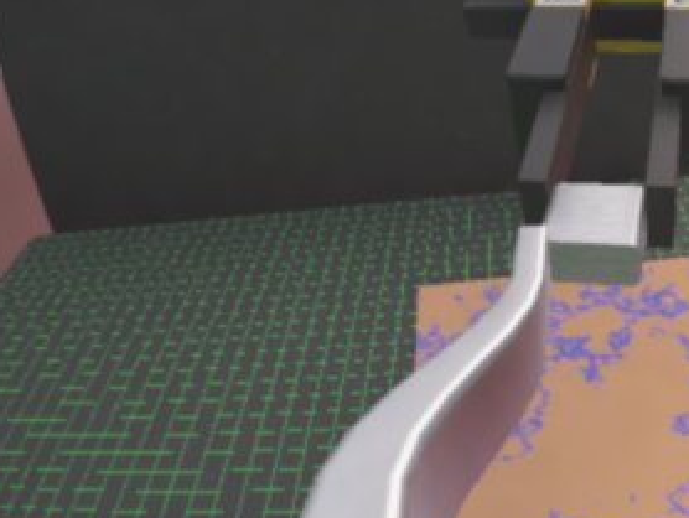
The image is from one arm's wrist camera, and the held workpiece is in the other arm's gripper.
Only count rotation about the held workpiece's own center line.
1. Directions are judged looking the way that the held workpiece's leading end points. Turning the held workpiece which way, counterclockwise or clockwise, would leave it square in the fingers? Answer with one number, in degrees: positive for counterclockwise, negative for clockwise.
1
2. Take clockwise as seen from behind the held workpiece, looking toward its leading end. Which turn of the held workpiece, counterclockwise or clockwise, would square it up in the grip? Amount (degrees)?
Counterclockwise, 1 degree
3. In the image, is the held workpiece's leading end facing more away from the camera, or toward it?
Toward
